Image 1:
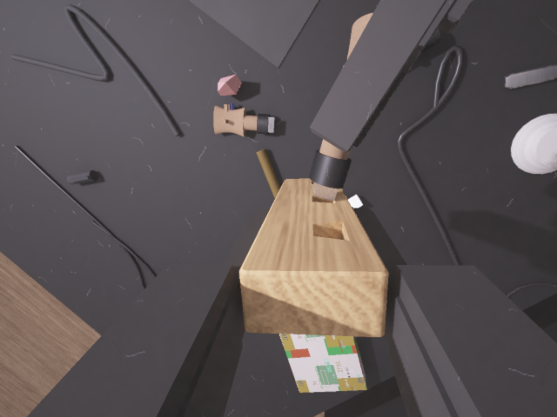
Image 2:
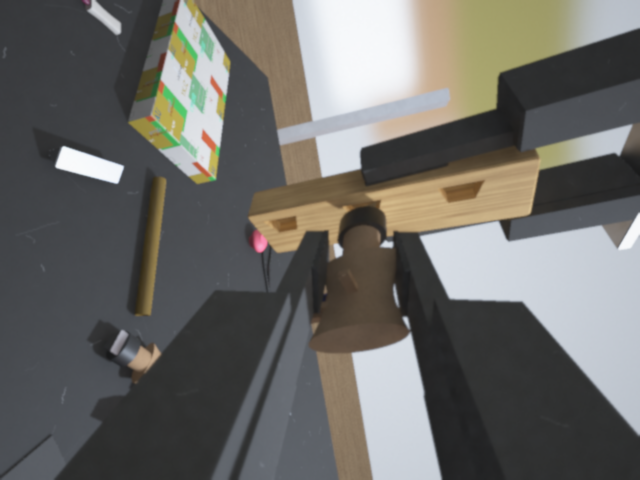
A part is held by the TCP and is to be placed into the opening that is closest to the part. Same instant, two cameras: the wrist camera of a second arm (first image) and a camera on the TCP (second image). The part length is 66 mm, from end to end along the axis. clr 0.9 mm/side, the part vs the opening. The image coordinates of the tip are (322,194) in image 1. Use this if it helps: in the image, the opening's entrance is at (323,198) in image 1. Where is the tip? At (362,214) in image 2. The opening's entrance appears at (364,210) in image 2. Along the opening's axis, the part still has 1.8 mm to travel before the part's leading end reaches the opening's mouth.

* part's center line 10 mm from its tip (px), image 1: (328,173)
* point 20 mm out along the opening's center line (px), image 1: (322,153)
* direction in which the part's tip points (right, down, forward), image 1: [-0.22, 0.92, 0.34]
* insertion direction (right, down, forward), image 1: [0.05, 0.96, 0.27]
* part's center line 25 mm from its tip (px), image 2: (361,249)
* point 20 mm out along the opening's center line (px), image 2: (363,246)
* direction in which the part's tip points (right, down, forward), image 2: [0.13, -0.60, 0.79]
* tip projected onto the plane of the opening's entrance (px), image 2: (362,211)
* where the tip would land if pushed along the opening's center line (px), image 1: (322,198)
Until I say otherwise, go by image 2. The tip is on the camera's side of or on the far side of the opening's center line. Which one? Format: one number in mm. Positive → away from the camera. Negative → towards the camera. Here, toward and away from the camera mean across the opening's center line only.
+1
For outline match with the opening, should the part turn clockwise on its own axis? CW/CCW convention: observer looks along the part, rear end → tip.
yes
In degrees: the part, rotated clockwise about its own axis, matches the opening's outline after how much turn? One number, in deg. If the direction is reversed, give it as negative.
+6
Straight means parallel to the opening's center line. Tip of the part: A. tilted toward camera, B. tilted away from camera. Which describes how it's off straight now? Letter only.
B
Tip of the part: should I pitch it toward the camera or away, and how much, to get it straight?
Toward, 16°
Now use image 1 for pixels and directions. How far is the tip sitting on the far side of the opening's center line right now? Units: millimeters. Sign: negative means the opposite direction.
+1
